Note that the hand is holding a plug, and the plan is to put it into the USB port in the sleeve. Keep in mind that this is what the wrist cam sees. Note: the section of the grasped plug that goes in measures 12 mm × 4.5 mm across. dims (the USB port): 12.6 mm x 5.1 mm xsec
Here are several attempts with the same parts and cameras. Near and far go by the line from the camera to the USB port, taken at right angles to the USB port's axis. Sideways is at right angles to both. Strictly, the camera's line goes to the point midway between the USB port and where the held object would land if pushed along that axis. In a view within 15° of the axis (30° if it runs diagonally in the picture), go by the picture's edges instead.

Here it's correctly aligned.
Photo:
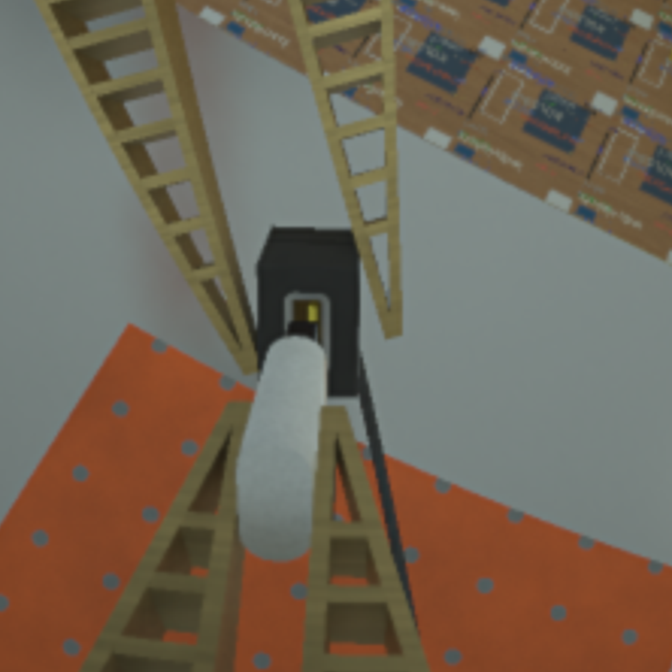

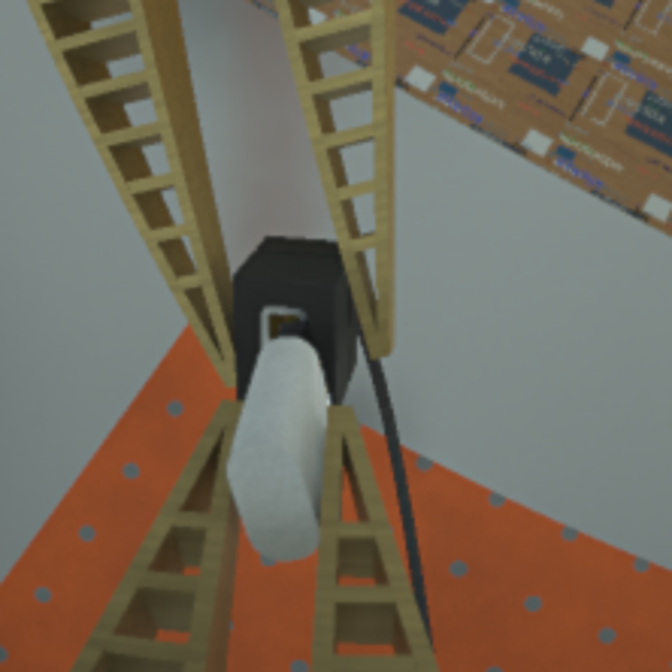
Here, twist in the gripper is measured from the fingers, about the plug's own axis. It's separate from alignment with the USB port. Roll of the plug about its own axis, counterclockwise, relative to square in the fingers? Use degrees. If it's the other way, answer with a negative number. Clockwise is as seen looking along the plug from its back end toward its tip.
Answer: 14

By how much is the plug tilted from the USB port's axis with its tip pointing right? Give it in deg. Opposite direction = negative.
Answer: -6
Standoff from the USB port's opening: 1.3 mm

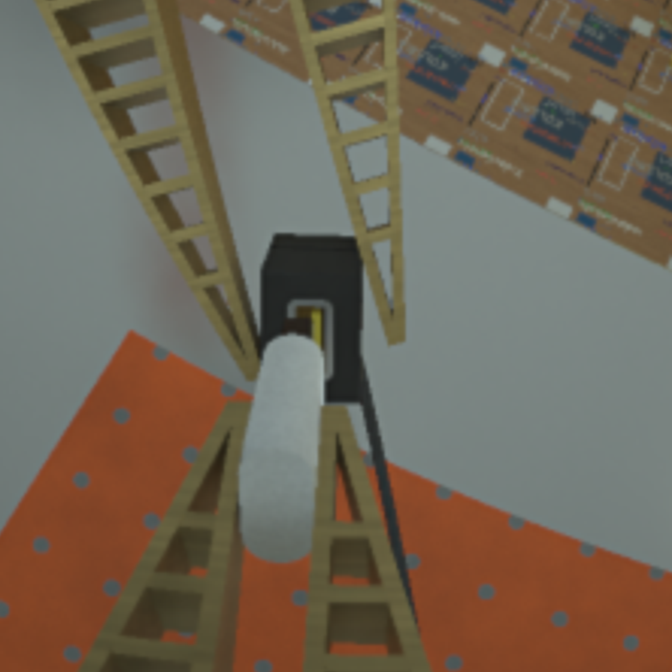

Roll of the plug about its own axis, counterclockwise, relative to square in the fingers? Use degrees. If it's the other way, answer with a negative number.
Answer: 0

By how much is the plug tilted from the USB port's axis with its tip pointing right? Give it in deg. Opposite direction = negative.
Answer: -2
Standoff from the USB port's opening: 8.5 mm

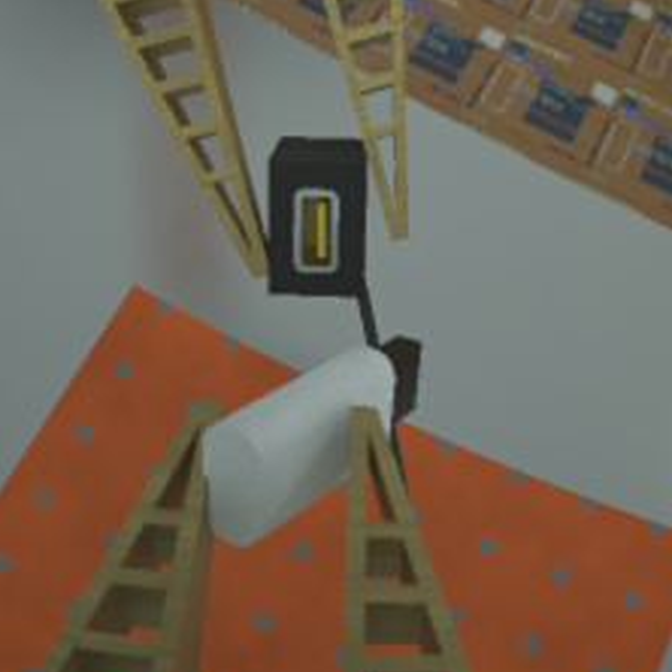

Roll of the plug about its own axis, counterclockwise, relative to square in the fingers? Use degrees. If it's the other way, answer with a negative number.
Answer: -4

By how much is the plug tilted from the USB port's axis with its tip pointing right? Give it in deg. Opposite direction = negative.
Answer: 30
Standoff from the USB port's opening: 20.0 mm

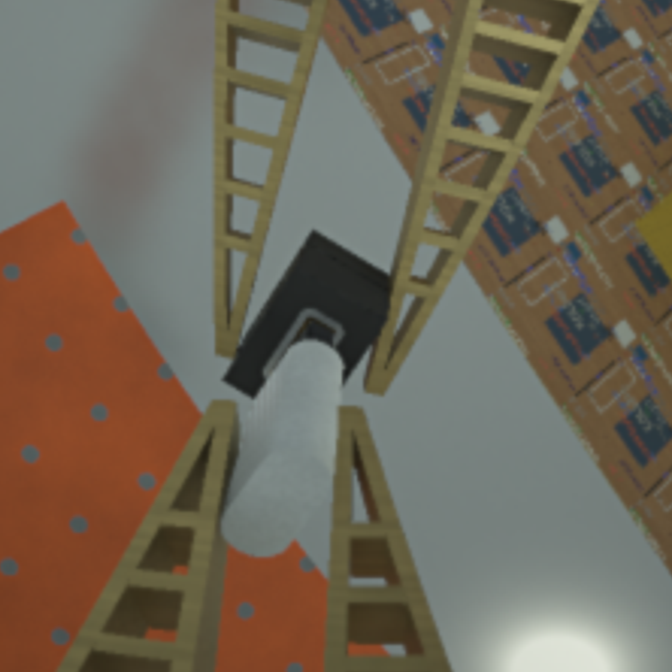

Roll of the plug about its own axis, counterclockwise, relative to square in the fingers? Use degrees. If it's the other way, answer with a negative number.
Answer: -31

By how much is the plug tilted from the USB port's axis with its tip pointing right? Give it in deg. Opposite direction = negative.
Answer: -3
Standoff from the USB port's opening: 0.3 mm

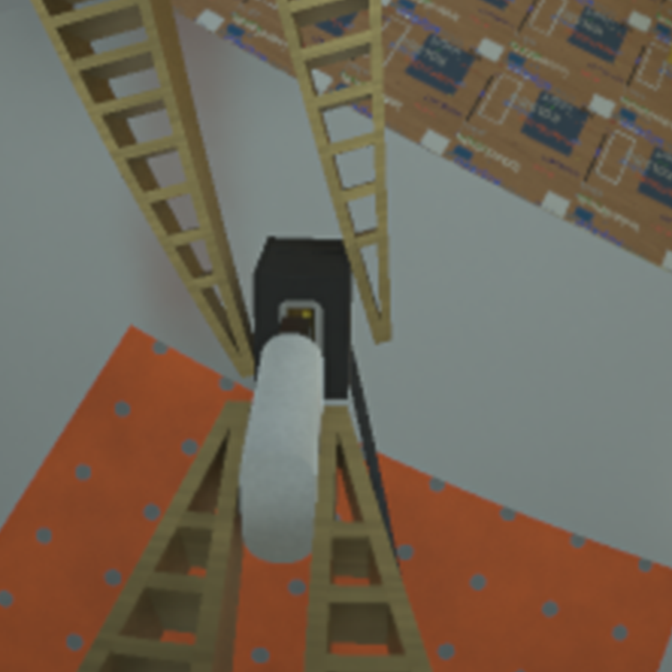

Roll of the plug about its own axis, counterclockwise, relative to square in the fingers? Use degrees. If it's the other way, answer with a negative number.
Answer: 0

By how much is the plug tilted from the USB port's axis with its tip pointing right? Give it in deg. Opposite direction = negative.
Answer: -2
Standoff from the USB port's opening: 16.8 mm

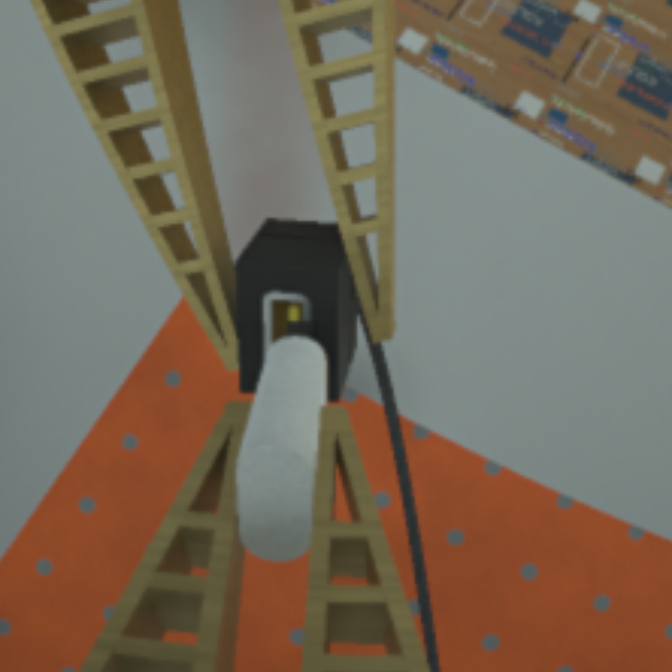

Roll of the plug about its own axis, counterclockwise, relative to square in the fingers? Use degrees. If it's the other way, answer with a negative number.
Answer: 0

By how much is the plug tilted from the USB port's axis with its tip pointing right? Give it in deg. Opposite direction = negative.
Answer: -5
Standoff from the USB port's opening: 2.8 mm

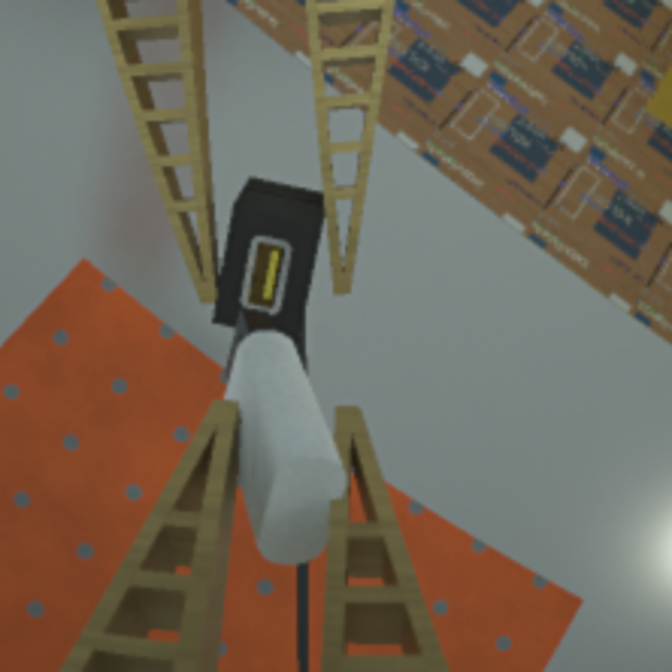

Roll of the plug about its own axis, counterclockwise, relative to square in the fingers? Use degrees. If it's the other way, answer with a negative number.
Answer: -14

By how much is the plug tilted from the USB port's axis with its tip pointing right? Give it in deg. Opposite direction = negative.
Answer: -17
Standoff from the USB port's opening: 26.9 mm
